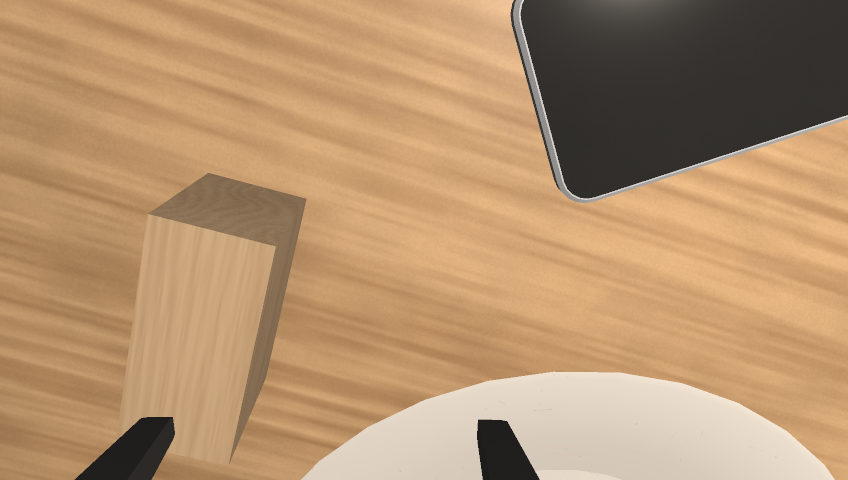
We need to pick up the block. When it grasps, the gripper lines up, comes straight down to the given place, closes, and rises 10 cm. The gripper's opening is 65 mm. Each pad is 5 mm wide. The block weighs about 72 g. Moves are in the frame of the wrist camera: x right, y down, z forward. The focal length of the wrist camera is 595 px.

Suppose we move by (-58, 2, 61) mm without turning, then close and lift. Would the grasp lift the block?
Yes.

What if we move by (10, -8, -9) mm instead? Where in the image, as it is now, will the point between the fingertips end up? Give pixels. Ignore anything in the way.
(368, 403)

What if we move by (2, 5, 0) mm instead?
(335, 448)

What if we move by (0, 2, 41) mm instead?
(350, 390)

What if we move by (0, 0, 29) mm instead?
(344, 392)

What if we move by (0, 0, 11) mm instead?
(334, 411)

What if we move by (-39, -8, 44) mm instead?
(216, 351)
